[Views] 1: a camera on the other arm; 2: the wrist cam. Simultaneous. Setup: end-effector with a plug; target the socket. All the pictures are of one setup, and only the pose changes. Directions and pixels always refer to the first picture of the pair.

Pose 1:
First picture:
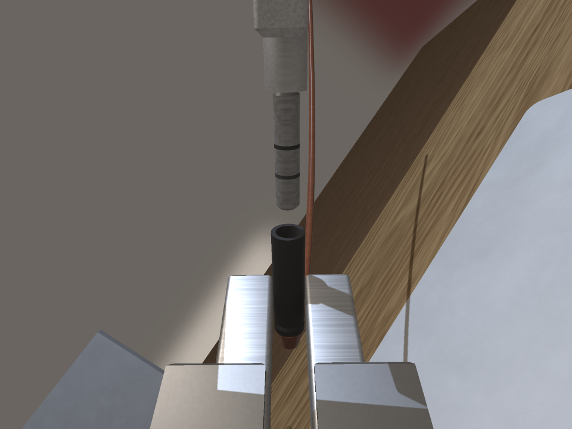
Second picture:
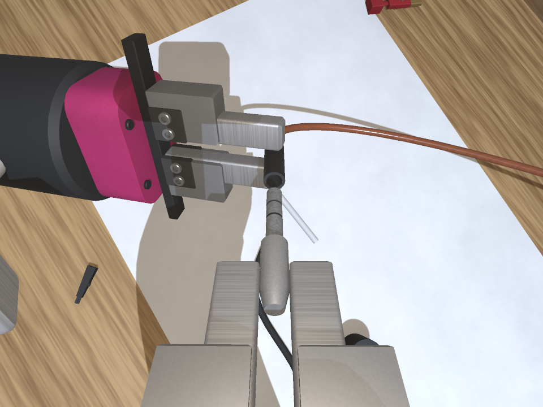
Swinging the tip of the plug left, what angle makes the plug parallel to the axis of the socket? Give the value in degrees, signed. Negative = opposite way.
0
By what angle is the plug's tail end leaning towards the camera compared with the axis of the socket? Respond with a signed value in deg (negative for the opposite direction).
0
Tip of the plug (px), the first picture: (287, 206)
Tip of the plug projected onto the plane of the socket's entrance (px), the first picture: (288, 231)
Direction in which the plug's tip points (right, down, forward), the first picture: [0.02, 0.89, 0.45]

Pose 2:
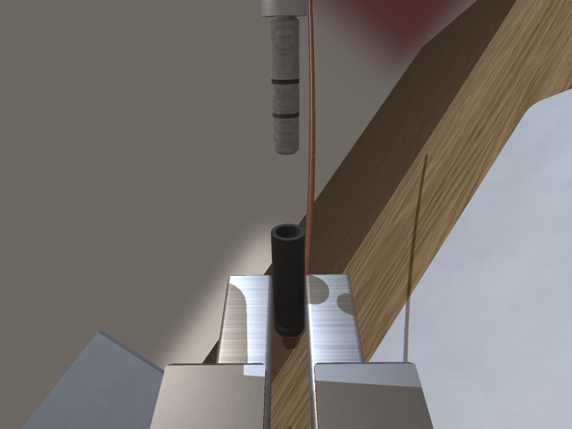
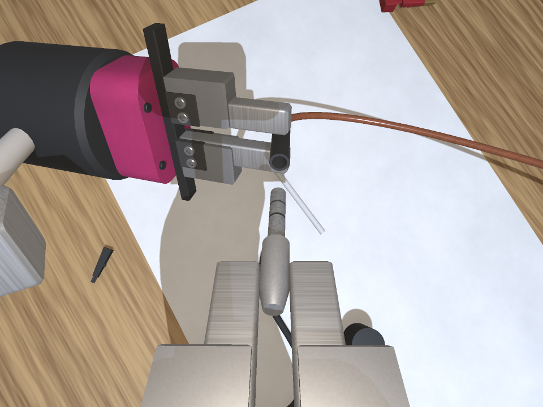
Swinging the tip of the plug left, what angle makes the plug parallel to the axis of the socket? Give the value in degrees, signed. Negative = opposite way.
0
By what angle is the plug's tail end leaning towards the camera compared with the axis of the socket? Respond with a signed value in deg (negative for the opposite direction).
-1
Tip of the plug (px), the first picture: (286, 152)
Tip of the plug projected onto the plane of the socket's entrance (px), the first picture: (287, 231)
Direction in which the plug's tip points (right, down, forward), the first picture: [0.02, 0.89, 0.45]

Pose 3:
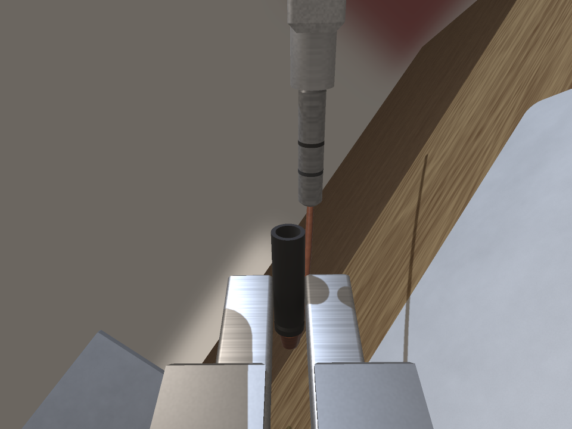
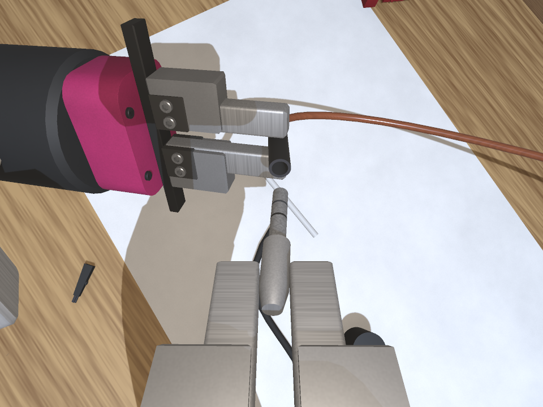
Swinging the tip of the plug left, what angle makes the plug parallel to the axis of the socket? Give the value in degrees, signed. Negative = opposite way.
0
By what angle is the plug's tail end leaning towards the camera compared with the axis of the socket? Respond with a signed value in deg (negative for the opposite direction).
5
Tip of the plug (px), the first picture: (310, 202)
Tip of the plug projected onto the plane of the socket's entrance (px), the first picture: (309, 231)
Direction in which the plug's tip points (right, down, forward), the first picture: [0.02, 0.85, 0.53]
